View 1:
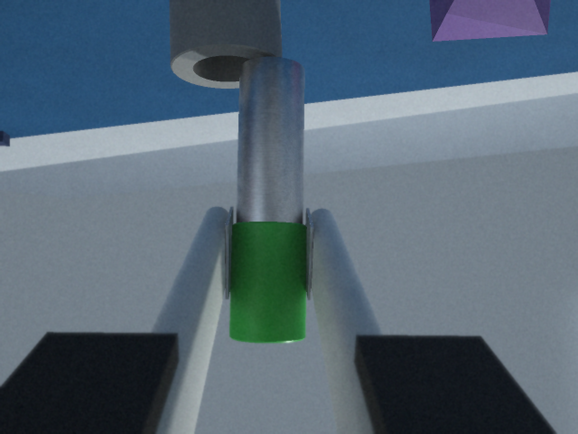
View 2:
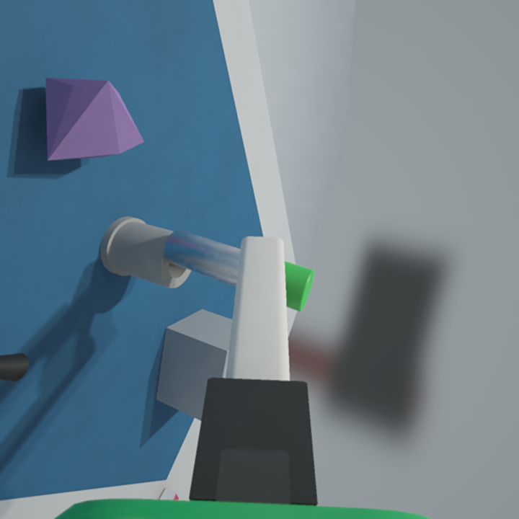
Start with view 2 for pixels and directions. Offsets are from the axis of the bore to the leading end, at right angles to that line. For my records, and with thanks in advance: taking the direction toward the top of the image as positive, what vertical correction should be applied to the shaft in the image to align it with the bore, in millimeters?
-7.6 mm
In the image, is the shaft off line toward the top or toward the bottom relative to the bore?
Toward the top
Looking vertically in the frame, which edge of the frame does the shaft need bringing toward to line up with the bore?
The bottom edge
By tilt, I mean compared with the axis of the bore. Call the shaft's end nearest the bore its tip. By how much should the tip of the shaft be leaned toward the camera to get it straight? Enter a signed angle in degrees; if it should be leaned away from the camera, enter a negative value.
-2°
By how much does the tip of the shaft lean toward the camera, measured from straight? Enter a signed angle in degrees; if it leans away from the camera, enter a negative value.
2°
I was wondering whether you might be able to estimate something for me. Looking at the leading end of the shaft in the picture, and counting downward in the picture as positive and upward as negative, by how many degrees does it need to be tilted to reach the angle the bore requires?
+3°
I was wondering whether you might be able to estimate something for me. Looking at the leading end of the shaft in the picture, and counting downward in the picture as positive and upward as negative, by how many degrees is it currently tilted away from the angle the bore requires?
-3°
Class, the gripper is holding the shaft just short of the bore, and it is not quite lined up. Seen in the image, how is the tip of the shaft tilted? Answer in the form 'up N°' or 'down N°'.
up 3°
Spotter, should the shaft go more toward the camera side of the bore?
No
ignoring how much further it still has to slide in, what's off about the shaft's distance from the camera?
it's too close
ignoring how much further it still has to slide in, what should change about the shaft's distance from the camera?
make it farther
